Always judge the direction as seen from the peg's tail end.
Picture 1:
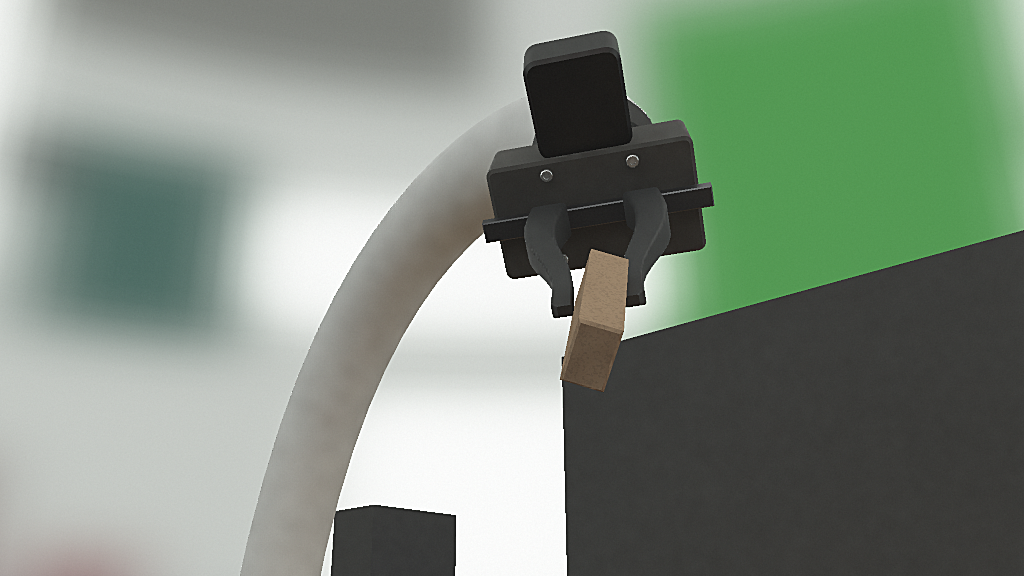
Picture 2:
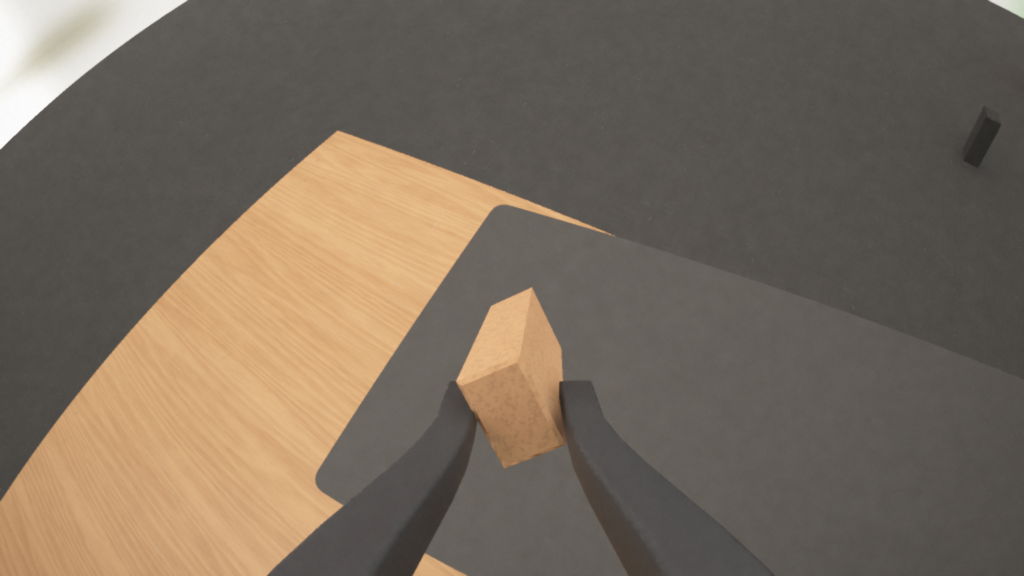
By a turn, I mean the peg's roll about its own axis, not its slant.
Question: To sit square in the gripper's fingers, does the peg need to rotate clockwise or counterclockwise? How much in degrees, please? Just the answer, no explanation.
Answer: clockwise, 25°
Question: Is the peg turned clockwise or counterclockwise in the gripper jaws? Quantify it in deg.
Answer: counterclockwise, 25°
